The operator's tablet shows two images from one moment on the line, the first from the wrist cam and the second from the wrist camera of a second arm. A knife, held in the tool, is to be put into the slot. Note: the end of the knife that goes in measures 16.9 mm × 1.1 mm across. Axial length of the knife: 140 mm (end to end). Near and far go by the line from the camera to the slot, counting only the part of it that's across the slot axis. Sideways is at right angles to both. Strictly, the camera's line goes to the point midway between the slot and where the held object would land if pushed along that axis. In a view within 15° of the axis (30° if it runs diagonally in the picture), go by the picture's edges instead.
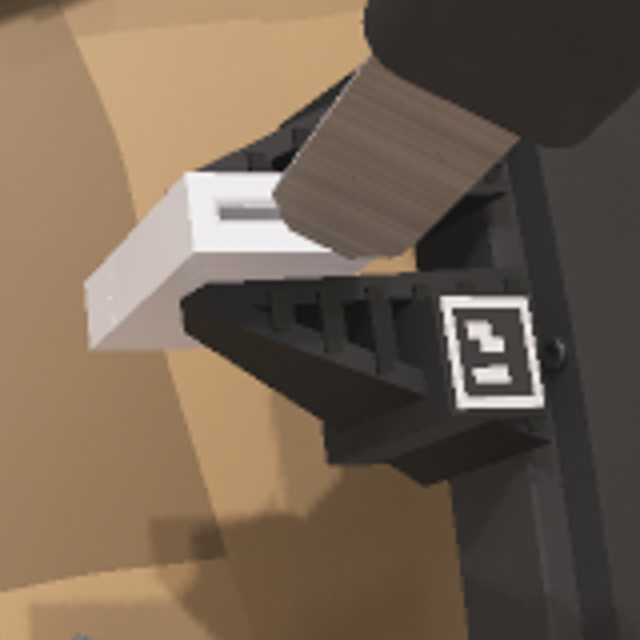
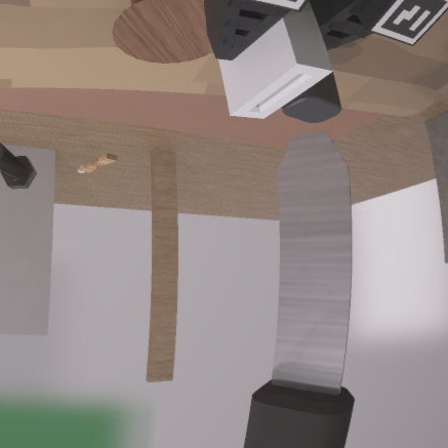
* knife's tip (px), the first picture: [319, 242]
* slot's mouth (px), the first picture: [287, 212]
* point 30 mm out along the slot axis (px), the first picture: [389, 119]
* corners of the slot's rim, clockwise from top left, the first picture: [220, 204], [349, 205], [351, 220], [222, 219]
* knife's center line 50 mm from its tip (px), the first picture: [466, 71]
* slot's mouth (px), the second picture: [278, 94]
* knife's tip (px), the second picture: [308, 133]
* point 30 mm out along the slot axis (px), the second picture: [301, 238]
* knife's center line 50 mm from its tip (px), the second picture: [307, 370]
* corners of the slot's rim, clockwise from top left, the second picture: [253, 110], [299, 76], [306, 77], [260, 110]
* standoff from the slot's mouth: 8 mm
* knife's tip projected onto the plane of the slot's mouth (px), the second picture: [300, 98]
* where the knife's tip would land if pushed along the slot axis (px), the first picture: [293, 264]

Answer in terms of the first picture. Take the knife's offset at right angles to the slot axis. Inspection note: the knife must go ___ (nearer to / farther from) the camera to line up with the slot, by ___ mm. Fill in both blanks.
Farther from, 4 mm

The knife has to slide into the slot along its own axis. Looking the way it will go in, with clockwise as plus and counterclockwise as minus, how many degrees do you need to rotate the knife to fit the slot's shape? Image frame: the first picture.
-28.8°

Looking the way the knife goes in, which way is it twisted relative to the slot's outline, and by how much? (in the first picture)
Clockwise, 28.8°

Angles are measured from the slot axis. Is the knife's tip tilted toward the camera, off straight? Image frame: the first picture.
No.

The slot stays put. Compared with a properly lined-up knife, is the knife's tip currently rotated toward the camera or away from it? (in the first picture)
The tip is rotated 6.0° away from the camera.

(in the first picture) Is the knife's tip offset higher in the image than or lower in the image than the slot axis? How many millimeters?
lower, 5 mm

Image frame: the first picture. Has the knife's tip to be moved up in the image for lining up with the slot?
yes

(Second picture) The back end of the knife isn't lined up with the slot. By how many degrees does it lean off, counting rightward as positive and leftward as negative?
-4.8°

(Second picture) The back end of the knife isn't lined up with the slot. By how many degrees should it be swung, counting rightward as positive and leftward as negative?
+4.8°
